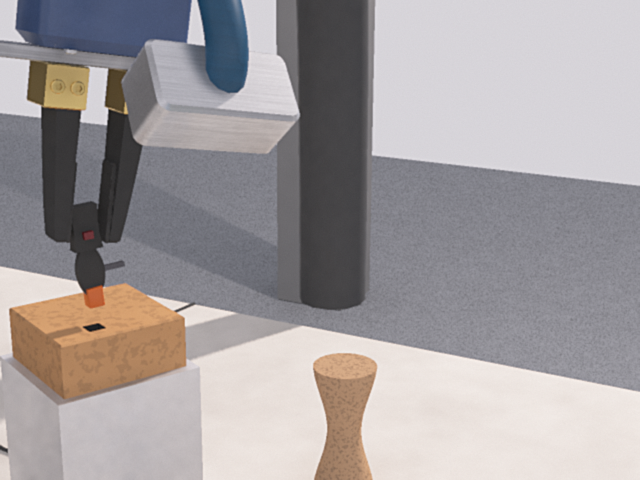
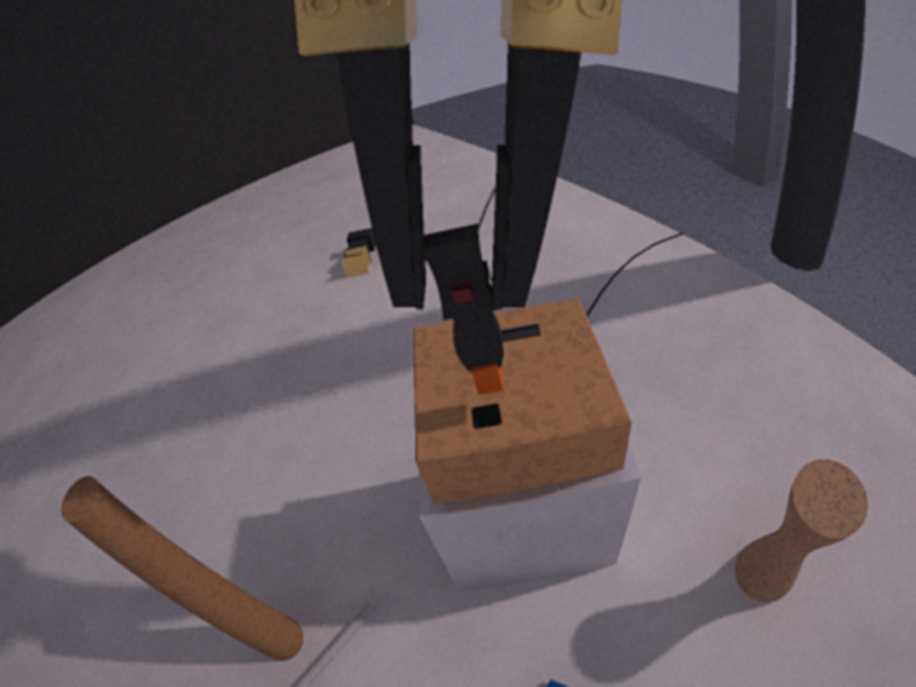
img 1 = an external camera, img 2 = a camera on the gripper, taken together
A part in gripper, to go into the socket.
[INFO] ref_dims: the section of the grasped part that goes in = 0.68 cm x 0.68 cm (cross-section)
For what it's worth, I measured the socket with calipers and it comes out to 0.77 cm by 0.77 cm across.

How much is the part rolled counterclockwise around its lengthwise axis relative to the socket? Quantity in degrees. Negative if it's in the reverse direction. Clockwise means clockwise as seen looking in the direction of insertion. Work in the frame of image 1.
-4.4
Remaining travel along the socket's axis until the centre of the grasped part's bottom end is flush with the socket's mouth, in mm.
8.4 mm
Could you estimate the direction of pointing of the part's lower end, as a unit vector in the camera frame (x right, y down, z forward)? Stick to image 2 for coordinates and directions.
[0.23, 0.76, 0.60]
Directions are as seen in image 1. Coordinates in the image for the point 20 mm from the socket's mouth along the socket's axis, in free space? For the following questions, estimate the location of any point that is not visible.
x=91, y=282
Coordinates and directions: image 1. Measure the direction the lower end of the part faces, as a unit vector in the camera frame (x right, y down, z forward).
[0.08, 0.96, 0.27]
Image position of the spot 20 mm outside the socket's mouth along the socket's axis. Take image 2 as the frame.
x=475, y=363
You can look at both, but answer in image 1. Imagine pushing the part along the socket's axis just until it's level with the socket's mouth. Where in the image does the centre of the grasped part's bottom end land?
x=96, y=323
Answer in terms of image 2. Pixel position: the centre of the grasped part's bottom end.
x=490, y=384
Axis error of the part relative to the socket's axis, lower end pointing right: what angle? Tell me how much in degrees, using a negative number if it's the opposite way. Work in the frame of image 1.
4.8
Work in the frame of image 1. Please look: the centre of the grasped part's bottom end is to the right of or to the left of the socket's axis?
right
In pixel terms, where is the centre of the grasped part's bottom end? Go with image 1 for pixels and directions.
x=95, y=305
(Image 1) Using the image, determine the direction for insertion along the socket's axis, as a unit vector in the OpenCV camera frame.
[-0.01, 0.96, 0.29]
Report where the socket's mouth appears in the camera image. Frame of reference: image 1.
x=94, y=327
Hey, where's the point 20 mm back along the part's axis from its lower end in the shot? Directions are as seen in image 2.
x=474, y=324
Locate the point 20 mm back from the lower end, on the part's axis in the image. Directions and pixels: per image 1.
x=88, y=260
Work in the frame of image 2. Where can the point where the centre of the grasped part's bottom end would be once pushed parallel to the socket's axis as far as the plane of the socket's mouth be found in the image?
x=494, y=405
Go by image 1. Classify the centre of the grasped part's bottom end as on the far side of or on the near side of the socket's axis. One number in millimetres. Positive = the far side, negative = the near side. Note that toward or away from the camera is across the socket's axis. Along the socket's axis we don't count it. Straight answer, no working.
4.1
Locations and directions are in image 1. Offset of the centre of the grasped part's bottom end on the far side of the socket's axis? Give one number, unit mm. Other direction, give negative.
4.1
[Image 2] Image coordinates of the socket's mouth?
x=486, y=415
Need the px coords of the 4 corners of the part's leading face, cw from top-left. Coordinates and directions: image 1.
x=84, y=305, x=99, y=301, x=105, y=305, x=90, y=309
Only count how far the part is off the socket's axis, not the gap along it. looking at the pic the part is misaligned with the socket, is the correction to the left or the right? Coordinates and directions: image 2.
to the left
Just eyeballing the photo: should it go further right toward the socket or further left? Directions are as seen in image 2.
It should go further left.
